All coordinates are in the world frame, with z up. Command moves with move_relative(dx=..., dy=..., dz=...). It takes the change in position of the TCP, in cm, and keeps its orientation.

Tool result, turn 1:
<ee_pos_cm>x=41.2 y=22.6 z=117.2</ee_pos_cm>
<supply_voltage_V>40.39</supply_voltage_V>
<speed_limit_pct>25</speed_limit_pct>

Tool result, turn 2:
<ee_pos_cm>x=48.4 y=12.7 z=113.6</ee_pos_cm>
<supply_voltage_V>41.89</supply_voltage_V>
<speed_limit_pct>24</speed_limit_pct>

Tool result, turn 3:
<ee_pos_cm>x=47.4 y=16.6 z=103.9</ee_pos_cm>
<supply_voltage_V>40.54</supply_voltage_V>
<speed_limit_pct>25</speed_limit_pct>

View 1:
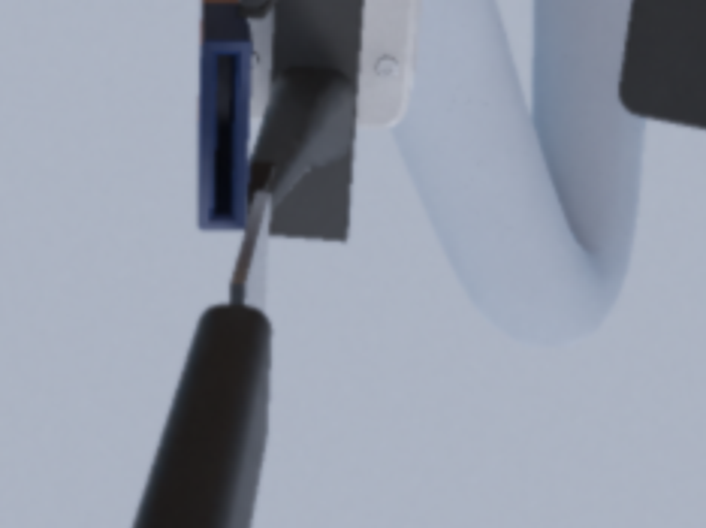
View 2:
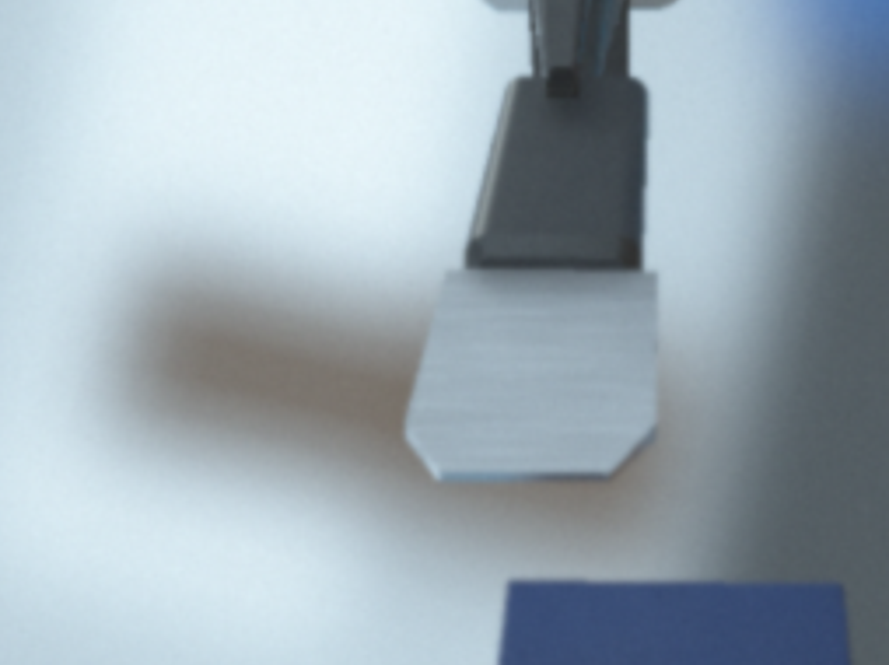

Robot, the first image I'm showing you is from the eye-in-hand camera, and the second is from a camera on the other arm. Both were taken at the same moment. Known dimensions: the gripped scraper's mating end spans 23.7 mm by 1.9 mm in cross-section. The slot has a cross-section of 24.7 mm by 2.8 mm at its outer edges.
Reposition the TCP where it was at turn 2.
move_relative(dx=1.0, dy=-3.9, dz=9.7)
